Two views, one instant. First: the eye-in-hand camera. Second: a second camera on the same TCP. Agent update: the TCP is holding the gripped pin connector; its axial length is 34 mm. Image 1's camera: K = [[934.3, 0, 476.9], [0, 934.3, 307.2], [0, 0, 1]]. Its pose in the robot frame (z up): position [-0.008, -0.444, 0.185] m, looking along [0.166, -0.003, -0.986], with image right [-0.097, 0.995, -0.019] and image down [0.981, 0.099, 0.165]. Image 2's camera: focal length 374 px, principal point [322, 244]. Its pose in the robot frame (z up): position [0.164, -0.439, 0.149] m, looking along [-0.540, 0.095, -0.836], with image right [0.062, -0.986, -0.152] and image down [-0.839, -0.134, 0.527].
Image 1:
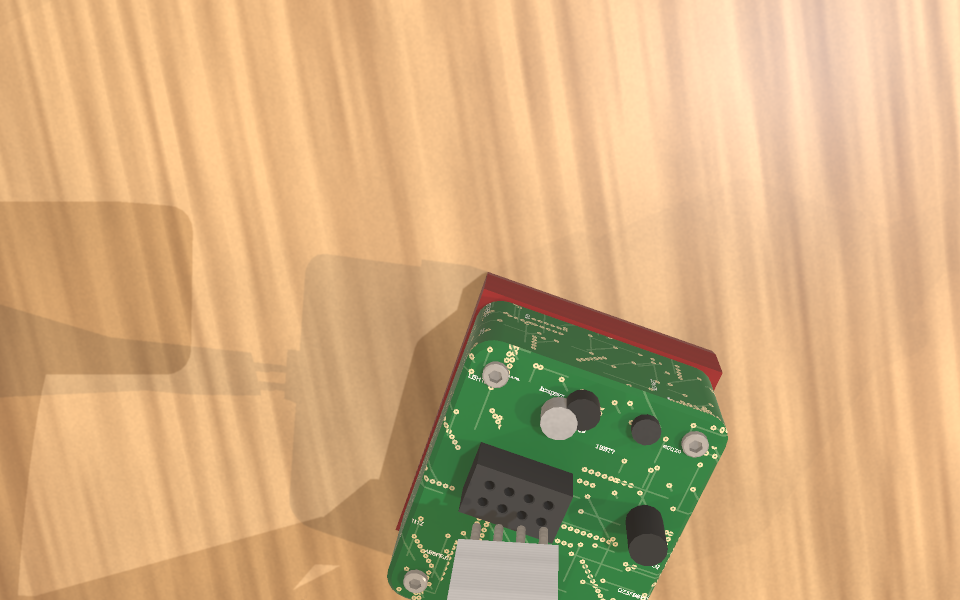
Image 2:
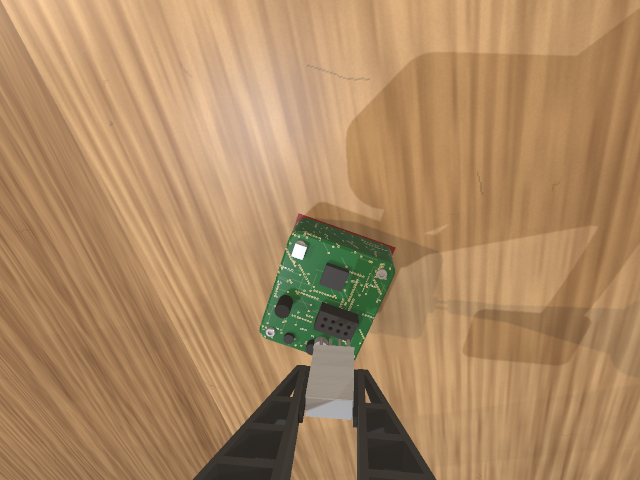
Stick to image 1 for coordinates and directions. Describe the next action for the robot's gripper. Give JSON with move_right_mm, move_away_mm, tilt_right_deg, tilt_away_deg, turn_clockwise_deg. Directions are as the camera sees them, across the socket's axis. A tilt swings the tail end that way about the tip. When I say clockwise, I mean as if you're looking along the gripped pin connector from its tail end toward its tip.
{"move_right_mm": 0.4, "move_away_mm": 0.7, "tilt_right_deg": 0, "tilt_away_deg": 0, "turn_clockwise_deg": 18}

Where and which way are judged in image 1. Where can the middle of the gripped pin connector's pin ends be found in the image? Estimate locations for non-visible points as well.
[509, 538]

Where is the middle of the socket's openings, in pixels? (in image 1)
[515, 504]

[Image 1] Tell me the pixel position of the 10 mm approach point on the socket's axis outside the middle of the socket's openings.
[512, 539]

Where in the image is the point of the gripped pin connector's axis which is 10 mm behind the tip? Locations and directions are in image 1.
[506, 577]

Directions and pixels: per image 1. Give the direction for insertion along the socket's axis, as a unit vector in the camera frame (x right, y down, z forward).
[0.09, -0.35, 0.93]

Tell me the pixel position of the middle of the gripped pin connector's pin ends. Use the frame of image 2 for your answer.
[335, 343]

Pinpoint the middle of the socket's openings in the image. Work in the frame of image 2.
[335, 326]

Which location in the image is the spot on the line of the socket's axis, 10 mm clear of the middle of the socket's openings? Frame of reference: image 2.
[334, 340]

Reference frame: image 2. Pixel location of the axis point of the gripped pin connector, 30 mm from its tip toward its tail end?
[329, 399]

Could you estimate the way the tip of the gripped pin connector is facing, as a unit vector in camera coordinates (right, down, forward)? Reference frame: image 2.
[0.09, -0.35, 0.93]

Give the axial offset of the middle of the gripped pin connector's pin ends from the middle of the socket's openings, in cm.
1.1 cm

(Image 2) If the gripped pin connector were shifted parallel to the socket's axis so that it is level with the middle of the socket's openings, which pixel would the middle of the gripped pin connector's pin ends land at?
[336, 328]

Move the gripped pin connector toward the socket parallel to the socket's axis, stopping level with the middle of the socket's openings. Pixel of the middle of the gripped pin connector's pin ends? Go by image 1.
[513, 500]
